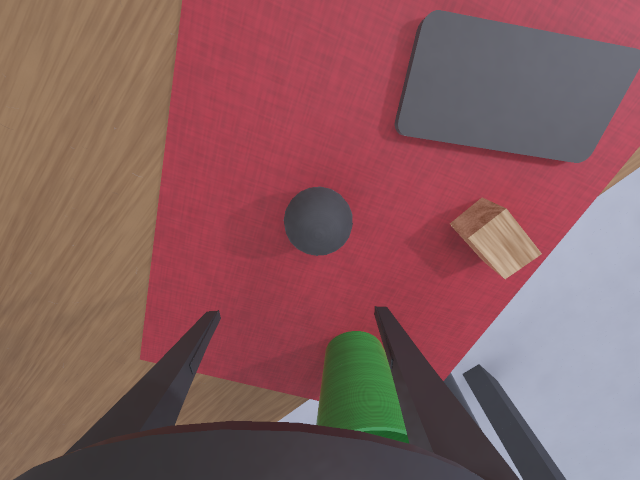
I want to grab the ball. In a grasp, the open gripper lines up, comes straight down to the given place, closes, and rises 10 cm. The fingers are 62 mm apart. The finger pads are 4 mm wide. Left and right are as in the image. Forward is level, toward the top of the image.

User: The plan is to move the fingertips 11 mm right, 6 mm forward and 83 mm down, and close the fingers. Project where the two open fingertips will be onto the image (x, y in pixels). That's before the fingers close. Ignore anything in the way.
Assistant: (276, 225) and (367, 222)

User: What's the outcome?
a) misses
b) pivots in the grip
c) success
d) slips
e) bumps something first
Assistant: c
